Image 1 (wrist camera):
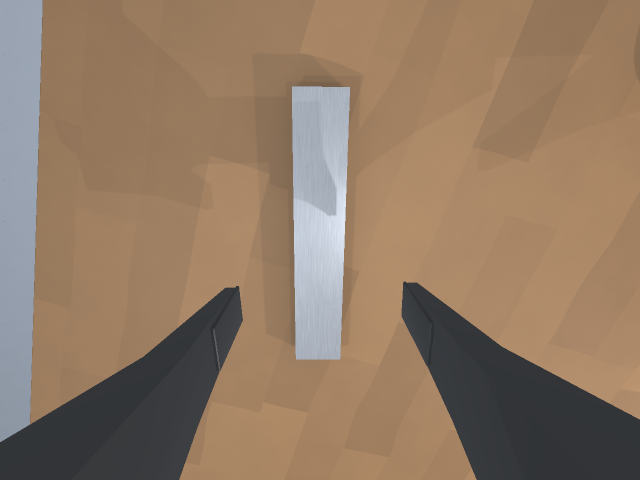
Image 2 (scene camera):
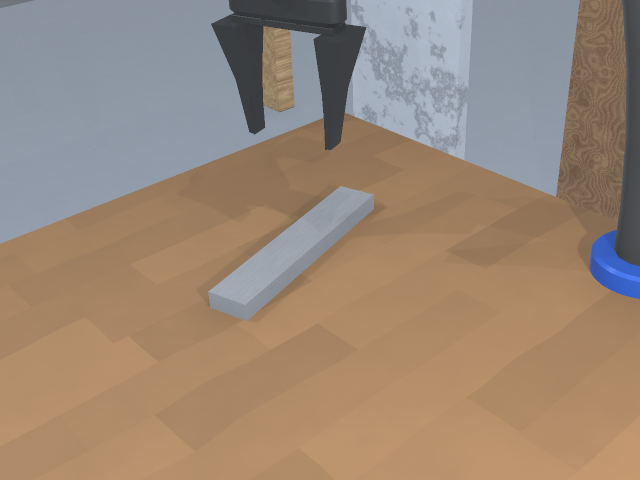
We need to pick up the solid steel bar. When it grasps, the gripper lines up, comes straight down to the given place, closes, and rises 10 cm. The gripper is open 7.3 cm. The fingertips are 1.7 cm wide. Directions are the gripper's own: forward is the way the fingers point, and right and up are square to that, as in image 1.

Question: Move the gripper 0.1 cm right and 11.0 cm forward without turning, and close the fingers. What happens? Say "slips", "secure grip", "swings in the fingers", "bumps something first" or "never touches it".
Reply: secure grip

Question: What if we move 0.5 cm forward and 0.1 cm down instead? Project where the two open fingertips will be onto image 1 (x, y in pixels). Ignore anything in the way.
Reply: (244, 300) and (398, 296)

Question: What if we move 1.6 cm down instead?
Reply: (244, 334) and (400, 330)

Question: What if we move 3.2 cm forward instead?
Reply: (255, 275) and (386, 271)

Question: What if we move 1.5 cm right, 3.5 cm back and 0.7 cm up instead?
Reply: (258, 335) and (476, 330)
